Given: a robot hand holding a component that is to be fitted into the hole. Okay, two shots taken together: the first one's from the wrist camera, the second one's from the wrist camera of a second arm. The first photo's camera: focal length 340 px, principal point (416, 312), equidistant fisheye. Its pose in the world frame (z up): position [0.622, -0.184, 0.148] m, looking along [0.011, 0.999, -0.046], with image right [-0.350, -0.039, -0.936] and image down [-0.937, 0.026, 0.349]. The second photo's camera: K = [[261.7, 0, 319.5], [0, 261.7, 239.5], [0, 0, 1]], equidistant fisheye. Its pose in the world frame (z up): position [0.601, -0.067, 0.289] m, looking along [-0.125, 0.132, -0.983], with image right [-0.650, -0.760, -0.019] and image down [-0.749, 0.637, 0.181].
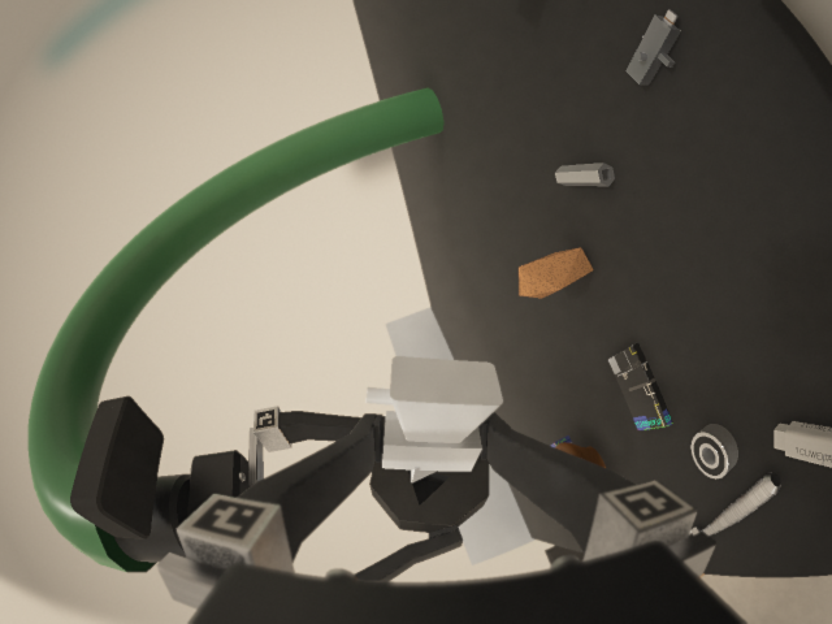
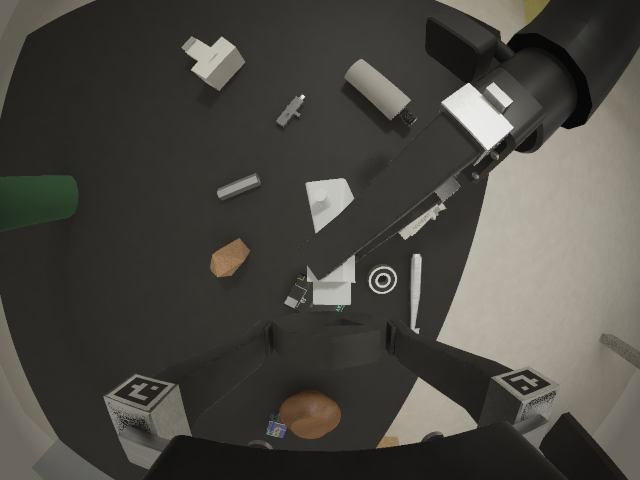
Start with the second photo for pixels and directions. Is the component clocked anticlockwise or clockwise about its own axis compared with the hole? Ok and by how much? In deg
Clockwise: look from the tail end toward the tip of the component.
clockwise, 16°
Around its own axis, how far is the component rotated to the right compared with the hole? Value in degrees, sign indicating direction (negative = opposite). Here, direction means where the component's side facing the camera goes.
-16
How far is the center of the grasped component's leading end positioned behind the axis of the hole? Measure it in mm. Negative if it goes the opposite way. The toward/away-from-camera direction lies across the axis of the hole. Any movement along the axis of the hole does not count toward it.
-0.4
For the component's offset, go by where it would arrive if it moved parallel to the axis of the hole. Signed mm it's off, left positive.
4.7 mm
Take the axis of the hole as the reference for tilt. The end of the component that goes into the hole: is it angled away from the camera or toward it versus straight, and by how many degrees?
Toward the camera, 6°
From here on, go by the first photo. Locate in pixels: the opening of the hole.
(425, 483)
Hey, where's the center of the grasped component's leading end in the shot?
(423, 466)
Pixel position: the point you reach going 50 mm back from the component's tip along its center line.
(441, 399)
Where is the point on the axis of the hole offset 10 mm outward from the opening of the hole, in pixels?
(426, 474)
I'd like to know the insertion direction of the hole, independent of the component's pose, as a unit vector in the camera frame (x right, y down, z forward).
[-0.02, 0.80, 0.60]
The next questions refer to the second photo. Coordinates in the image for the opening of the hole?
(343, 322)
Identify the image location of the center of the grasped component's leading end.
(334, 304)
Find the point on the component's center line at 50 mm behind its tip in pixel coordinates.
(333, 211)
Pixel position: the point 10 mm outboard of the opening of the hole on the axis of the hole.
(343, 304)
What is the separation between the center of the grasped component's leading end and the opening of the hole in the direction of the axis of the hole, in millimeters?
10.1 mm
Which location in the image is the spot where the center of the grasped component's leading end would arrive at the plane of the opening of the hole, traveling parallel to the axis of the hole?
(334, 323)
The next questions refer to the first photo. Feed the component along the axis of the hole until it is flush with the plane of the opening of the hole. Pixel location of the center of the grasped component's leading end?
(422, 475)
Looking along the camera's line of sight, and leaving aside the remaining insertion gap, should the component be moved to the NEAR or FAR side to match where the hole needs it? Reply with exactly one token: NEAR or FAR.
NEAR
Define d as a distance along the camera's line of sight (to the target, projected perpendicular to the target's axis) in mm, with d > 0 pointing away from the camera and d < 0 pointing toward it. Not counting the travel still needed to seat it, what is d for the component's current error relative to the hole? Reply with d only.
4.4
